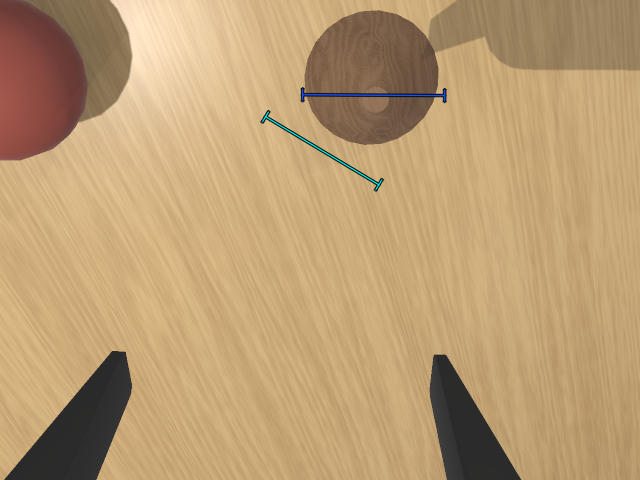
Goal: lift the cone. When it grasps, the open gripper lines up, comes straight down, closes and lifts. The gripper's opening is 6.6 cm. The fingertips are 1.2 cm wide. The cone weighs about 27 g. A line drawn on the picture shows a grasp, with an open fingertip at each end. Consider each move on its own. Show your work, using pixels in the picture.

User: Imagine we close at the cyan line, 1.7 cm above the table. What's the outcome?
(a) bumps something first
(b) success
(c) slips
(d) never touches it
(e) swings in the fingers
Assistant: Open fingertips: (265, 116) and (378, 184)
Way in: clear.
Between the pads: nothing. They close 1.3 cm to the side of it.
Answer: d

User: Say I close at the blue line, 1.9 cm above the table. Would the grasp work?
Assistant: Open fingertips: (302, 94) and (444, 95)
Way in: clear.
The fingers overlap it by 1.4 cm from their tips.
They meet a corner or a slope.
That's too steep for friction to hold.
Answer: No.
